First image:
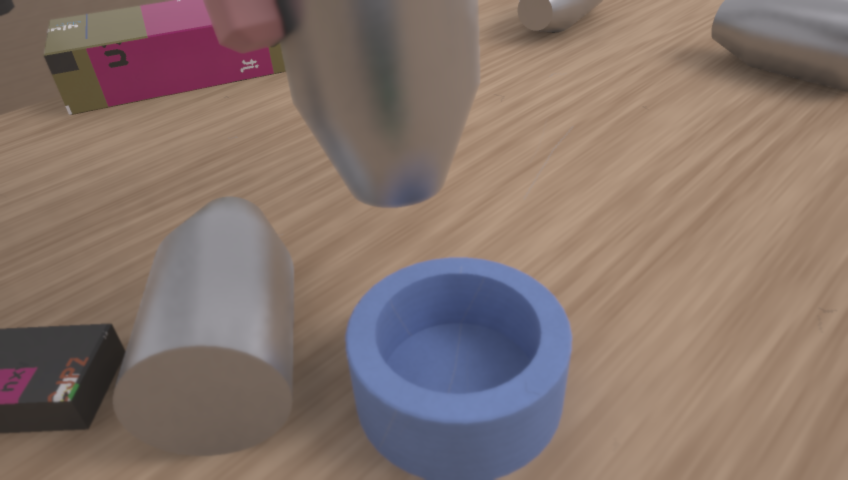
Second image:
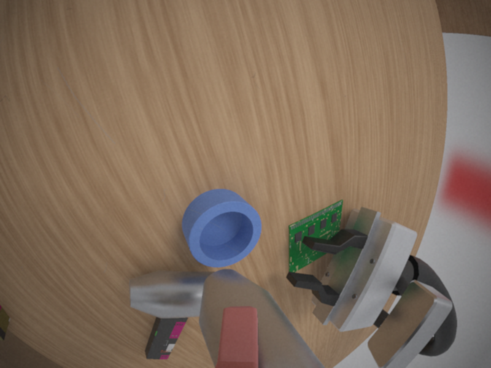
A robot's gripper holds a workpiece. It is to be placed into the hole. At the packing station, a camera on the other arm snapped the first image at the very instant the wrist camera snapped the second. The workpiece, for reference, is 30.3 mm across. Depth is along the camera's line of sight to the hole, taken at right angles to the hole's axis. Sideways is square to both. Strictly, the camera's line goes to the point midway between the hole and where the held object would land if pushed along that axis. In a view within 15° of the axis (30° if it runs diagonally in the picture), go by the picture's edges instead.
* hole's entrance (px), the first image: [457, 327]
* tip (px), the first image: [397, 182]
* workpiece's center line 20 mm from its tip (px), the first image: [384, 72]
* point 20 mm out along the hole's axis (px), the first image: [456, 244]
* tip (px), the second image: [222, 282]
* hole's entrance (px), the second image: [227, 237]
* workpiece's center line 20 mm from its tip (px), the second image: [239, 317]
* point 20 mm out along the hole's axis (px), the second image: [243, 259]
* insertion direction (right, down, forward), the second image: [-0.44, -0.33, 0.84]
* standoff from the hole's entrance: 26.7 mm
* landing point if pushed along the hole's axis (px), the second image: [204, 249]
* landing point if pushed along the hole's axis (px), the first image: [406, 293]
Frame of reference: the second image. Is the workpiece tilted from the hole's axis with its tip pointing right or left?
right
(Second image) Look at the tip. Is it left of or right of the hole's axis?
left
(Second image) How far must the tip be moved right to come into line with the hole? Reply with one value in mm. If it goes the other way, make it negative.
+14.1
